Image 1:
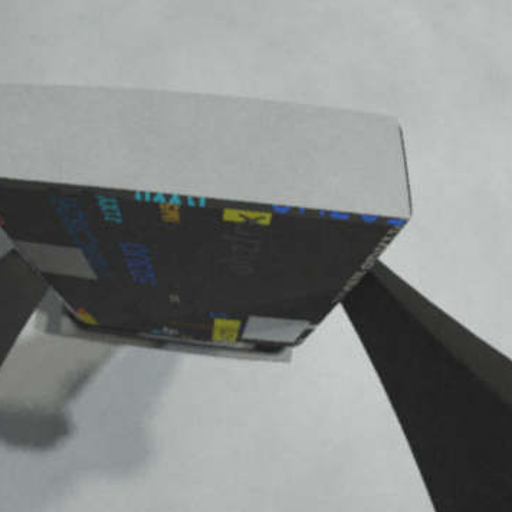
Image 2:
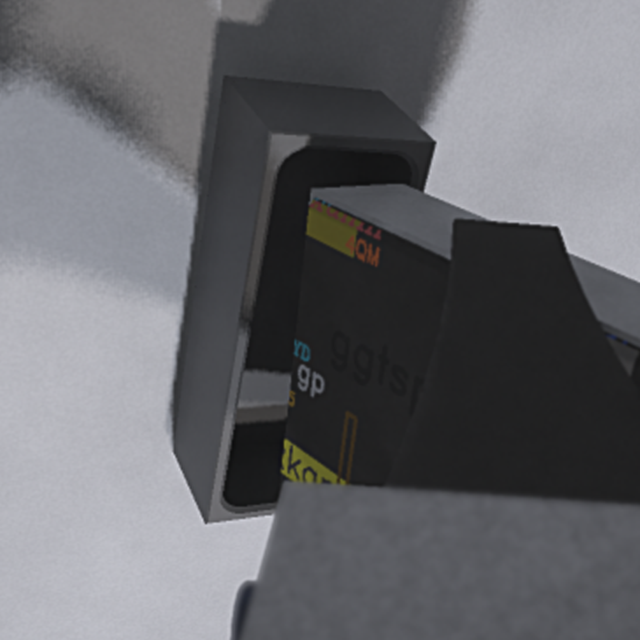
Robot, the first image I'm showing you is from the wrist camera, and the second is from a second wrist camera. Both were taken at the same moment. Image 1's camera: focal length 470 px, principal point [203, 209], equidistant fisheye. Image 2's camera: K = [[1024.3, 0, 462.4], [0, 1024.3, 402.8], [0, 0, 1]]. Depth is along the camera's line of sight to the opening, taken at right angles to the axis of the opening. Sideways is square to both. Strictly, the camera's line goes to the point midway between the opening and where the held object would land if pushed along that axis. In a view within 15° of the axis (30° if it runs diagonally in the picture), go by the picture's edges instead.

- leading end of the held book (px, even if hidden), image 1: [193, 306]
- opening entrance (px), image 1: [182, 308]
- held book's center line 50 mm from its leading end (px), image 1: [188, 246]
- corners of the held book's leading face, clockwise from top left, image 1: [92, 265], [303, 288], [301, 345], [80, 319]
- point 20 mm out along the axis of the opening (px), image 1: [188, 307]
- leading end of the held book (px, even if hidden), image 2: [333, 385]
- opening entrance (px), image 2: [313, 348]
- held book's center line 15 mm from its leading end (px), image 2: [386, 418]
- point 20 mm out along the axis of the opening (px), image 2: [354, 409]
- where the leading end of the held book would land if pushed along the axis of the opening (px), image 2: [316, 359]
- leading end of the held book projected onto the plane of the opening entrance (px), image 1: [190, 306]
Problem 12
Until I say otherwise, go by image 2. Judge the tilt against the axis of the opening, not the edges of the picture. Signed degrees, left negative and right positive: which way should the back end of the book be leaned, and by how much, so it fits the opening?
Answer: -17.4°
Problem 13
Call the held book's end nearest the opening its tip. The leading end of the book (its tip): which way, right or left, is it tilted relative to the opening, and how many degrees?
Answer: Left, 17.4°
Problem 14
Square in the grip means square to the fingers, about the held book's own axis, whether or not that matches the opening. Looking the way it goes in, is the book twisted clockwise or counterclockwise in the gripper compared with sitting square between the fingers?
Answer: It's twisted clockwise in the gripper.
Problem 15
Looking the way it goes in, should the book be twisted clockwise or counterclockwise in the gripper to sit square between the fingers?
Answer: It should be twisted counterclockwise in the gripper.
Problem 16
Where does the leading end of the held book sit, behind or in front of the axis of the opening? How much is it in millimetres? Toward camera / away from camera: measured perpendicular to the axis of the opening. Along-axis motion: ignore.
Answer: behind, 3 mm
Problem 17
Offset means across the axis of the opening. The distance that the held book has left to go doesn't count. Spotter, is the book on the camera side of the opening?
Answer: No
